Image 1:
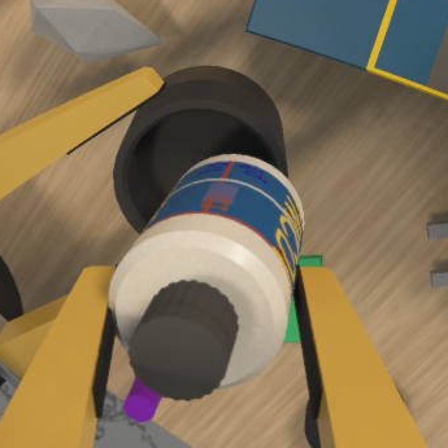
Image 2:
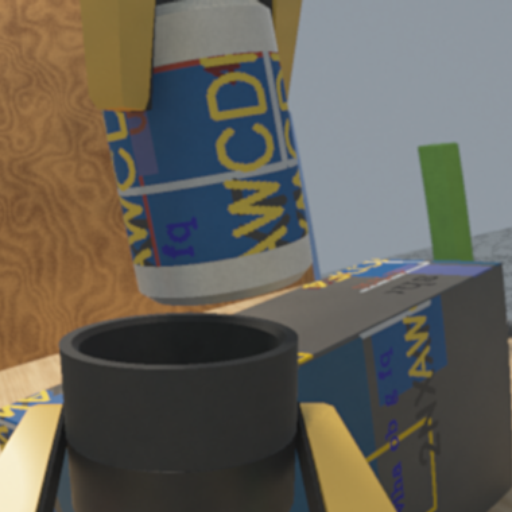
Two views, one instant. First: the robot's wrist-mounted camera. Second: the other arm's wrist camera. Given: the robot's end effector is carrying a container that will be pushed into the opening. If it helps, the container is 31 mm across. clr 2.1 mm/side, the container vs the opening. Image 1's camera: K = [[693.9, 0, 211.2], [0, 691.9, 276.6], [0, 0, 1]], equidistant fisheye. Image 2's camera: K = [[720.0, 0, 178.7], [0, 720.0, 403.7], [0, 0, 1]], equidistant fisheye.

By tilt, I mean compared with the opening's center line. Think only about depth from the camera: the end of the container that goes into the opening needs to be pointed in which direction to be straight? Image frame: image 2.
Toward the camera

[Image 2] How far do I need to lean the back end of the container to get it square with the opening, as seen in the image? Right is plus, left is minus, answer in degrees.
9°

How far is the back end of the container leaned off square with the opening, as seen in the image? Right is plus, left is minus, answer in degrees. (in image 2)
-9°

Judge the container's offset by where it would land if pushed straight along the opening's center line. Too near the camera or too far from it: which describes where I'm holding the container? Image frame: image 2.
Too far from it.

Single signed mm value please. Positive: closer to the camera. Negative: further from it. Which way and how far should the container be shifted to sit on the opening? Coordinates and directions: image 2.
5

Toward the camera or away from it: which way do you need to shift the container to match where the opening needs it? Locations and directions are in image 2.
Toward

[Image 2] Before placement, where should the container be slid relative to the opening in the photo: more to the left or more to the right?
It should be slid more to the left.

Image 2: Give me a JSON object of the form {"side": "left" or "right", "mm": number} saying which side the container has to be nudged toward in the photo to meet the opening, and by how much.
{"side": "left", "mm": 9}

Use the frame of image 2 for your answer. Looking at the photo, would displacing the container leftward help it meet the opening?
Yes
